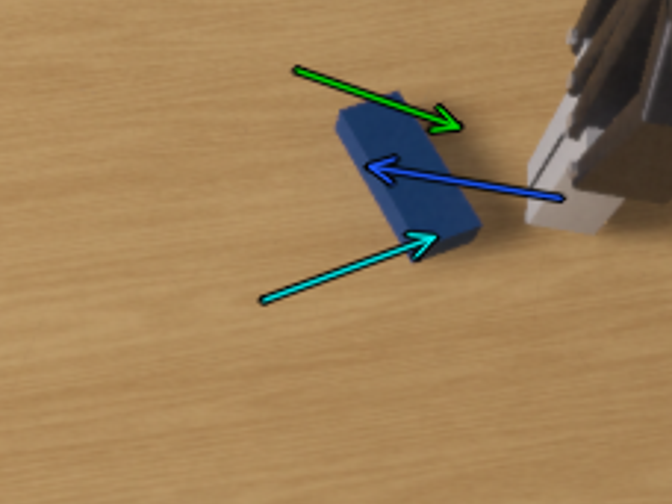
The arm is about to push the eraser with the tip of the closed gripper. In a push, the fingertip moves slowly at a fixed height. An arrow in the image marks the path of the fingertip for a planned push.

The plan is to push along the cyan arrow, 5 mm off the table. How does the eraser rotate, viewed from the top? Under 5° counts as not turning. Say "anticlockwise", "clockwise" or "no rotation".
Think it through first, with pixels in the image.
The push goes from (263, 300) to (434, 237).
In the image, it goes mostly right.
The center of mass is at (405, 174).
The push's line passes below the center of mass.
Pushing right, below the center of mass, turns it counterclockwise.
Answer: anticlockwise
